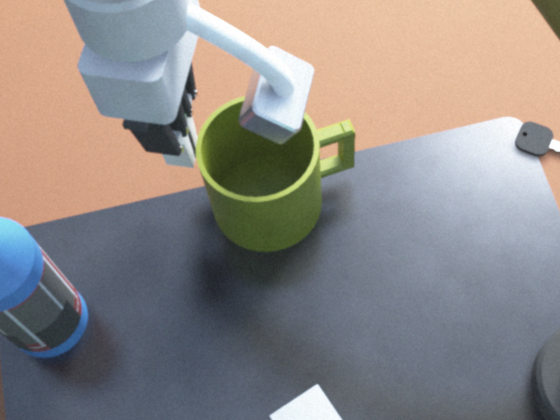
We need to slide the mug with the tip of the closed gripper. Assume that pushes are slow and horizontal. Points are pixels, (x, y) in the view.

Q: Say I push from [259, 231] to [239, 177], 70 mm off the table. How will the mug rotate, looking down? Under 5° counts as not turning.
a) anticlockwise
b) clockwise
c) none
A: b
